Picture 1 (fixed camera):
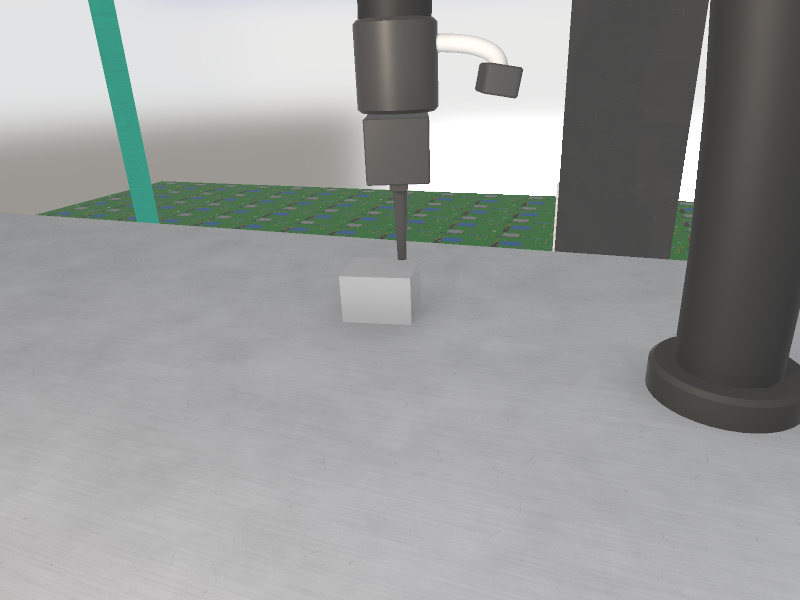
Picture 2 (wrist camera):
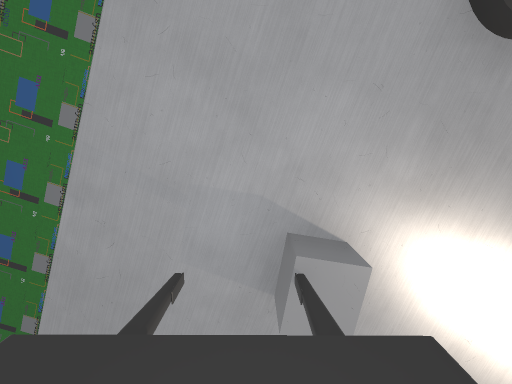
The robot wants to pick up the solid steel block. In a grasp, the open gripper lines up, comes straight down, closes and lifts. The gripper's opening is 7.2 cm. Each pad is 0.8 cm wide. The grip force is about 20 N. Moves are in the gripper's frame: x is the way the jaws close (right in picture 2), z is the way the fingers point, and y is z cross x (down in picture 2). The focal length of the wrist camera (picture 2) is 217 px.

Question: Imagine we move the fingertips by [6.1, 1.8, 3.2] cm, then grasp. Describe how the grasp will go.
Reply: It's held firmly, and lifts cleanly.

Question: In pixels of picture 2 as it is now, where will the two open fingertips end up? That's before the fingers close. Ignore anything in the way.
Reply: [272, 275] and [360, 275]

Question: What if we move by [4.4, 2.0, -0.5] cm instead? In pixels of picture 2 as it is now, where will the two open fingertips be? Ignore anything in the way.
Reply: [251, 311] and [363, 311]

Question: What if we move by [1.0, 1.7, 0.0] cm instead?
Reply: [200, 300] and [308, 301]

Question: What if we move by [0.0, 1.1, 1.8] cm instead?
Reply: [192, 277] and [289, 278]

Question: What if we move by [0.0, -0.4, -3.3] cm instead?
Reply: [162, 307] and [306, 307]

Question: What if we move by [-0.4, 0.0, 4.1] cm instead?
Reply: [195, 249] and [281, 250]

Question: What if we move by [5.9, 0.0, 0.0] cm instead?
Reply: [275, 278] and [385, 278]
